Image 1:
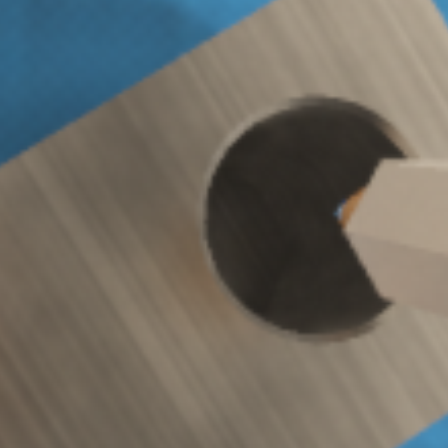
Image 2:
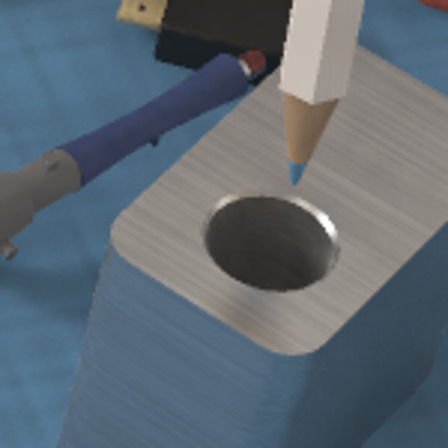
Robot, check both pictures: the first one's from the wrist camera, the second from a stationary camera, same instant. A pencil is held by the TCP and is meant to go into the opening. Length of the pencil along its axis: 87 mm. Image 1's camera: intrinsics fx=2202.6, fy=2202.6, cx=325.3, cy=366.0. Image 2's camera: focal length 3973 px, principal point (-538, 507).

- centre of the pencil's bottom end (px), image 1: (343, 213)
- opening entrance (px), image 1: (319, 219)
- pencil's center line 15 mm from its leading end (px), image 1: (408, 226)
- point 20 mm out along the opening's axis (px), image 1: (398, 197)
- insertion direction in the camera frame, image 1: [-0.26, 0.01, 0.96]
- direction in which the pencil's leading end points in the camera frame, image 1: [-0.27, -0.12, 0.96]
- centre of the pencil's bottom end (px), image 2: (294, 182)
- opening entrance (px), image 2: (270, 240)
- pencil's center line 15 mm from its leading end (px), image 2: (311, 93)
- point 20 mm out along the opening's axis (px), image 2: (301, 137)
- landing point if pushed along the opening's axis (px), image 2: (277, 236)
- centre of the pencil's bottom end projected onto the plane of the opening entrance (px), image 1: (304, 224)

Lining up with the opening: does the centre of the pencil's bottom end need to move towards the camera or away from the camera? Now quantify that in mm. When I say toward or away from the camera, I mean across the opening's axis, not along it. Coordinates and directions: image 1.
1 mm away

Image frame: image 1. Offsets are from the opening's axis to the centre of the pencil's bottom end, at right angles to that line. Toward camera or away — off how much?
1 mm toward the camera.

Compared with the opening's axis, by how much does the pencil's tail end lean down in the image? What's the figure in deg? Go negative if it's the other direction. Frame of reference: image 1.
+7

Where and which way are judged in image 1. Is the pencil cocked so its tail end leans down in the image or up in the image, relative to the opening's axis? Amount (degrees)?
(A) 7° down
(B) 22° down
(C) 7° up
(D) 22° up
A

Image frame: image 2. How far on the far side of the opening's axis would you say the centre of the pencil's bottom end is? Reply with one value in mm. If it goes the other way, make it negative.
+1
